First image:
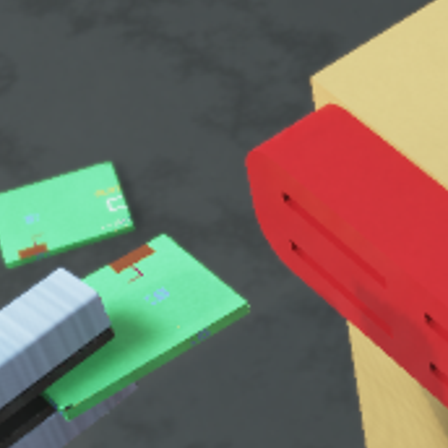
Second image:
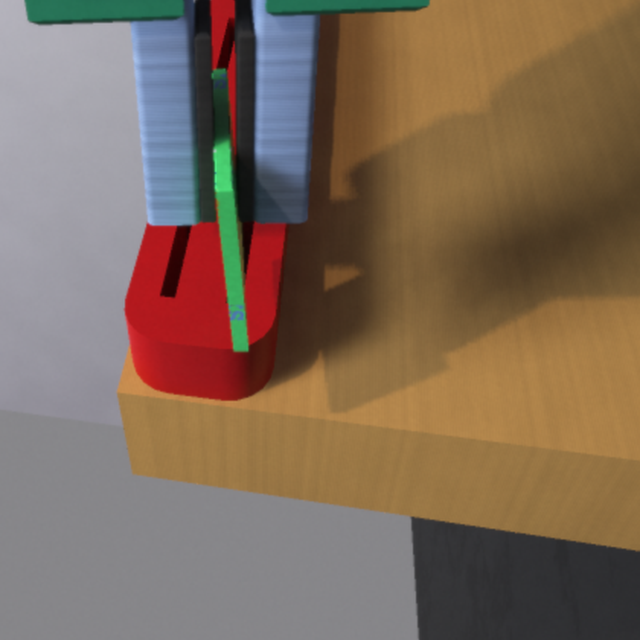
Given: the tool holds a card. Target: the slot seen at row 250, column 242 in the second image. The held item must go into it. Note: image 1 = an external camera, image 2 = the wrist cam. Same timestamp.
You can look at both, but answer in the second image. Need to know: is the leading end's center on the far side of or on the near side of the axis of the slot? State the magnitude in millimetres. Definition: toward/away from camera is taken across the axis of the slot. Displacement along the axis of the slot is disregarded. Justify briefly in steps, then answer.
The second image: leading end at (238, 285), slot at (242, 250)
The first image: leading end at (206, 271), slot at (340, 288)
Let g be the gap along the axis, d the offset away from the second image's camera, and s the offset to the right in the second image
s ≈ -0.8 mm
In the second image it looks -5.3 mm out along the axis: 0.68 g + 0.73 d = -5.3
In the first image it looks 15.7 mm out along the axis: 0.94 g - 0.24 d + 0.25 s = 15.7
Solving: g = 12.2 mm, d = -18.6 mm
Final answer: near side, 18.6 mm
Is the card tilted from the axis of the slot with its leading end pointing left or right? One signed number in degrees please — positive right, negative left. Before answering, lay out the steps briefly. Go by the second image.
Leading end at (238, 285)
30 mm back along its center line: (222, 136)
If it were straight, that would be at (235, 132)
The difference has a component of 12.3 px left
At about 7.84 px/mm, that's 12.3 / 7.84 = 1.6 mm
Its tail end leans asin(1.6 / 30) = 3° that way, so its leading end points right
Final answer: +3
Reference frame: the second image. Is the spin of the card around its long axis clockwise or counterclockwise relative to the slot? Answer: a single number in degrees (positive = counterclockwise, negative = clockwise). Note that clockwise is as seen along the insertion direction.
+9
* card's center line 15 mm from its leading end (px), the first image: (124, 319)
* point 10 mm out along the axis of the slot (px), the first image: (289, 324)
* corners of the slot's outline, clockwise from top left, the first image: (290, 239), (391, 327), (393, 339), (292, 251)
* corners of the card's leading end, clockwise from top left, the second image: (228, 228), (241, 227), (248, 351), (233, 352)
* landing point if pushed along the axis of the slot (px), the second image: (238, 335)
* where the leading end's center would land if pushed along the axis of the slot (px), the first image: (268, 231)
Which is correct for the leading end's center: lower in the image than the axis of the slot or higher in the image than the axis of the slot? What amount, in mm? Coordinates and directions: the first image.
higher, 13.8 mm
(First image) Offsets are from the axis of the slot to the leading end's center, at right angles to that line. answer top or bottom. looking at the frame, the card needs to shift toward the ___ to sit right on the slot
bottom
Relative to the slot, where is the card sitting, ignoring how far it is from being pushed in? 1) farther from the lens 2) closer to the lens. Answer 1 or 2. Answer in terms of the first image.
1
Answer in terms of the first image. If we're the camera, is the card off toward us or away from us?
away from us
